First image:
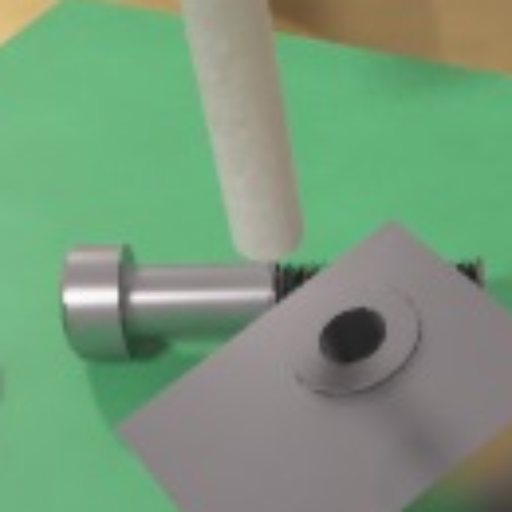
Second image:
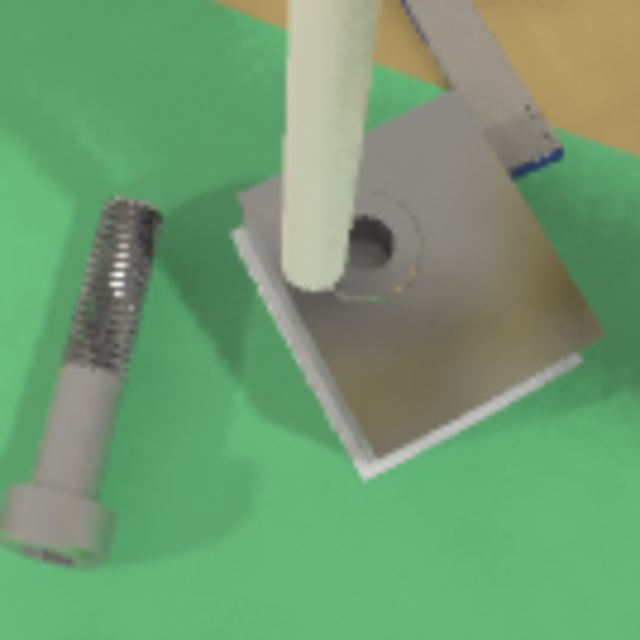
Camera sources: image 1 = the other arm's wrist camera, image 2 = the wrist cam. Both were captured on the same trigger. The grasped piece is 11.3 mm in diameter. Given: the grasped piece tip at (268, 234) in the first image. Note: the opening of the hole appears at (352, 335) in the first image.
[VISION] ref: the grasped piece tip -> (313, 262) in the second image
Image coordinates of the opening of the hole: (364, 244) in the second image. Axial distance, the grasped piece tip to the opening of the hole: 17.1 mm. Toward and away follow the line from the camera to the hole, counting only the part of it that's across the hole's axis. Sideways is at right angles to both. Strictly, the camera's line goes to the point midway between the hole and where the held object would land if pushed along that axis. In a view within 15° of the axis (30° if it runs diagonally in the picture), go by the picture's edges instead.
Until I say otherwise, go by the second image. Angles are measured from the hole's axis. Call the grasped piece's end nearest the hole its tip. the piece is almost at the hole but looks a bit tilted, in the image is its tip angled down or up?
its tip is angled down.
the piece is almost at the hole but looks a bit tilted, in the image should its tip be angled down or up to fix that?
its tip should be angled up.
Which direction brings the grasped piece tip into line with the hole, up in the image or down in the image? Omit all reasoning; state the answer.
Up
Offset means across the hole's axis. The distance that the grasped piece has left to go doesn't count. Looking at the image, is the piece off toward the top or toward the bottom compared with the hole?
It's off toward the bottom of the image.
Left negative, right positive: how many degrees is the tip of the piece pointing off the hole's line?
-2.1°
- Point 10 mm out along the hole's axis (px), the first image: (332, 295)
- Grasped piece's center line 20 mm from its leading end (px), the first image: (249, 135)
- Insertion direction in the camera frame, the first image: [0.26, 0.54, 0.80]
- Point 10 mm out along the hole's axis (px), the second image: (366, 233)
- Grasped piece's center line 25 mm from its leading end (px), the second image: (318, 199)
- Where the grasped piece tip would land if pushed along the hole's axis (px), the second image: (313, 278)
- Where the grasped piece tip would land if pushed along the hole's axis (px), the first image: (305, 305)
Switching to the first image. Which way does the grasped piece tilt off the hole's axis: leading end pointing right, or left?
Left
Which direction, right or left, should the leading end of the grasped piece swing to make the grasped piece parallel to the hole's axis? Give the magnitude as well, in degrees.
12.5 degrees right
